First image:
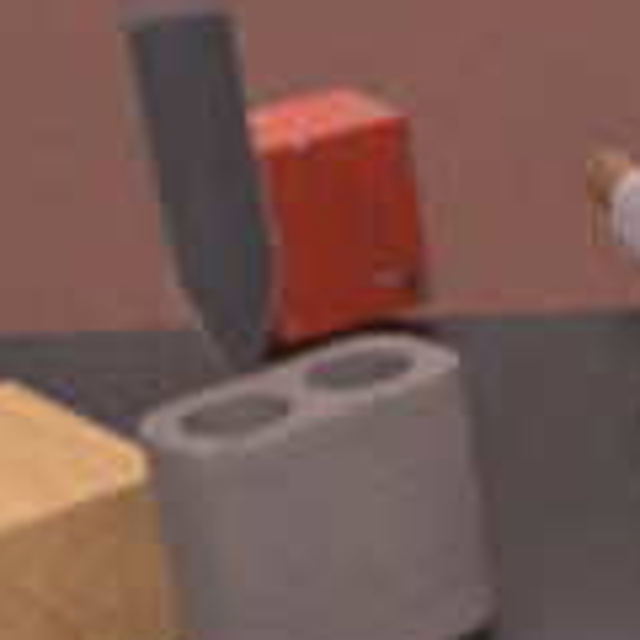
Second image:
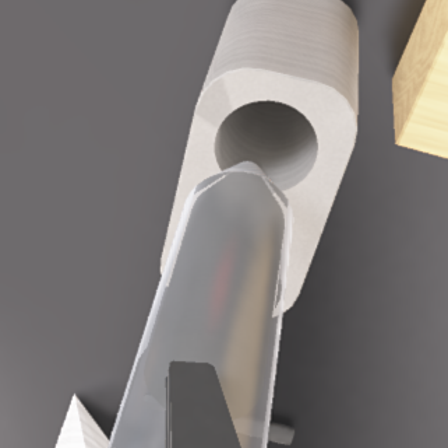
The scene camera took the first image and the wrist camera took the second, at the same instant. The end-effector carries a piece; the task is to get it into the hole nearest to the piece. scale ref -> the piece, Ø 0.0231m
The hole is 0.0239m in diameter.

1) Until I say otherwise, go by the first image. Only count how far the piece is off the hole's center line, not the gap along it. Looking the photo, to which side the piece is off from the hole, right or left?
Right

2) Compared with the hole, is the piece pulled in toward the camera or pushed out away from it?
Pulled in

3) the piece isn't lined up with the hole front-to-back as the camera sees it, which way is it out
forward, toward the camera

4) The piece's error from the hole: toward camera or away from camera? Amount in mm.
Toward camera, 1 mm.
